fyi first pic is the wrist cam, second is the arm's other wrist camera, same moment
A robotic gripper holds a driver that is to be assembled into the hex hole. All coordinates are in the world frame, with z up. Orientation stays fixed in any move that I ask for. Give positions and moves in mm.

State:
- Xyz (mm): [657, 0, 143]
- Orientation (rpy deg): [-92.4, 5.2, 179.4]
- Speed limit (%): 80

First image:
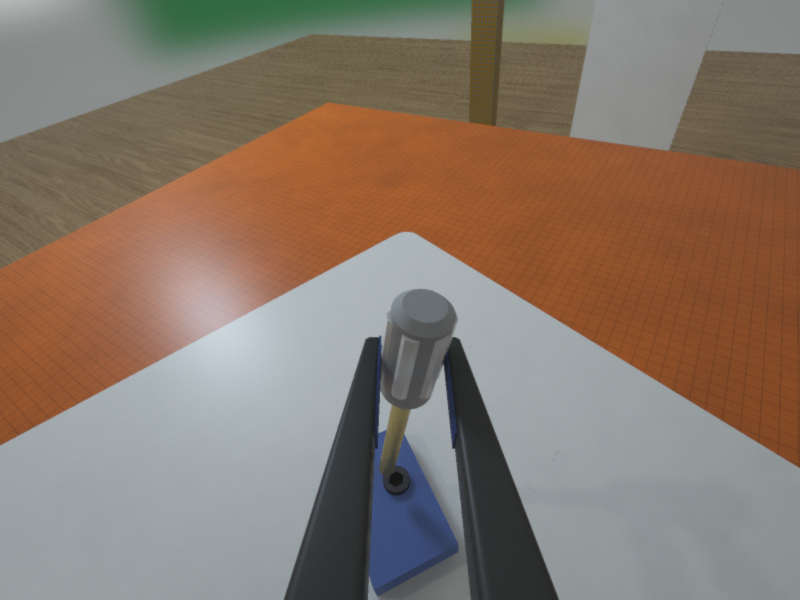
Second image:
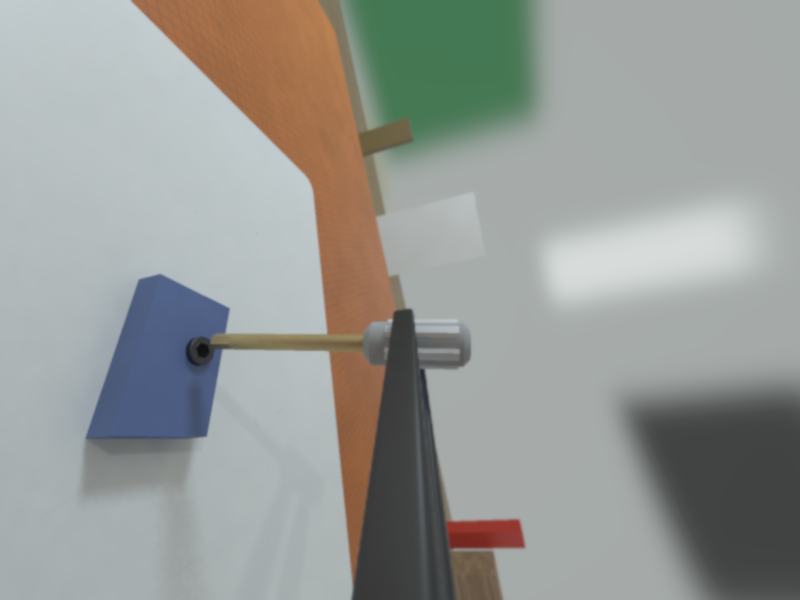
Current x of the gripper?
657
